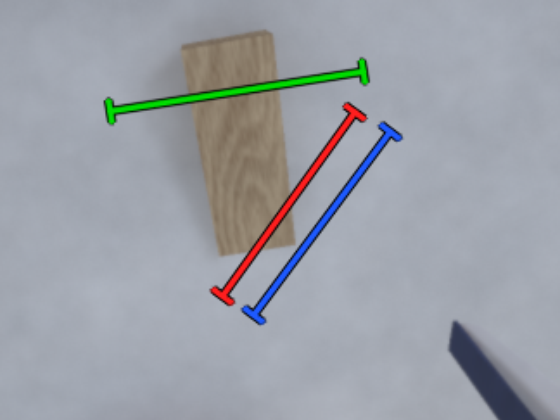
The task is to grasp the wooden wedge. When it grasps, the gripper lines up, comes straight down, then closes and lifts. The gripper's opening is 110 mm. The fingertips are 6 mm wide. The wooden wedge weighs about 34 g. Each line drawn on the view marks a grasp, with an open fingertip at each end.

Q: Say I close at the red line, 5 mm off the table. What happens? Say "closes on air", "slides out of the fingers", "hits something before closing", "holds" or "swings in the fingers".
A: slides out of the fingers
